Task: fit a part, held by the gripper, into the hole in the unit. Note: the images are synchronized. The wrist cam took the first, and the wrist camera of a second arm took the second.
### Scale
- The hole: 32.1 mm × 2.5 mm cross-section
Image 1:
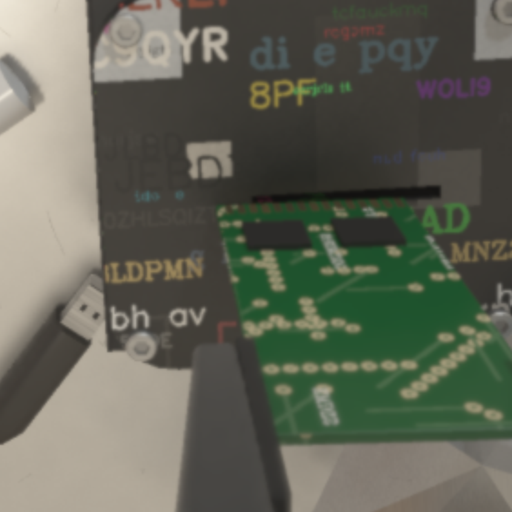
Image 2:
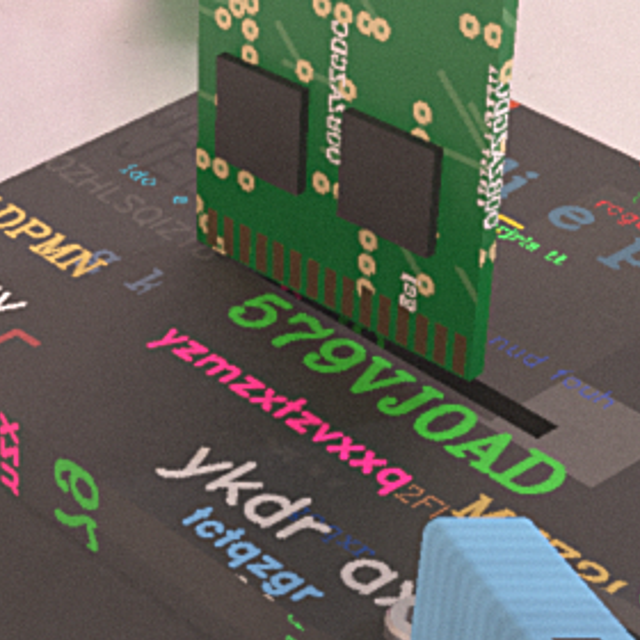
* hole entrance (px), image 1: (346, 197)
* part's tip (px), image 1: (309, 206)
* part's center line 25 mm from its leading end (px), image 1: (338, 270)
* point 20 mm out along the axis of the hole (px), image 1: (380, 245)
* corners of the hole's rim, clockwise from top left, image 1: (251, 195), (441, 184), (440, 198), (251, 209)
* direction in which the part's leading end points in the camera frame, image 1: [0.04, -0.22, 0.97]
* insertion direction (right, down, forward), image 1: [-0.01, -0.22, 0.98]
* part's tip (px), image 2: (332, 305)
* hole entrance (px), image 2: (395, 344)
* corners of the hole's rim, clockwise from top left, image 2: (246, 269), (268, 258), (559, 426), (537, 439)
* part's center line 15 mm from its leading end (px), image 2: (340, 145)
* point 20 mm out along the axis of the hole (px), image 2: (421, 132)
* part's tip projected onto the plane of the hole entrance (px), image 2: (331, 314)
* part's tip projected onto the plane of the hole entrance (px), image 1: (308, 203)
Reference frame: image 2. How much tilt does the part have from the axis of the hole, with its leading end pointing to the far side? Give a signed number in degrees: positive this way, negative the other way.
-2
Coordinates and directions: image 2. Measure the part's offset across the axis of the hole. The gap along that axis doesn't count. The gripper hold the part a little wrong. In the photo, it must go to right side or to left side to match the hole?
Right side
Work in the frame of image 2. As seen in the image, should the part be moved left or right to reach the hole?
Right
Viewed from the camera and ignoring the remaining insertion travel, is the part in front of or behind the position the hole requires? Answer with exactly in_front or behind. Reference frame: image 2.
behind
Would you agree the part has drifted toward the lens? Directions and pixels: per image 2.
No
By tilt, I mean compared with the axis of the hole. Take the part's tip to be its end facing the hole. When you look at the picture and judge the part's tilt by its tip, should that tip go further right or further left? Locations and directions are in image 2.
The tip should go further left.
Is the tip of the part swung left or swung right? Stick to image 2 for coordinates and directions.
It's swung right.
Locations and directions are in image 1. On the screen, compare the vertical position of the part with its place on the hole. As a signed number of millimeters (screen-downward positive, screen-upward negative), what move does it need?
-1.2 mm
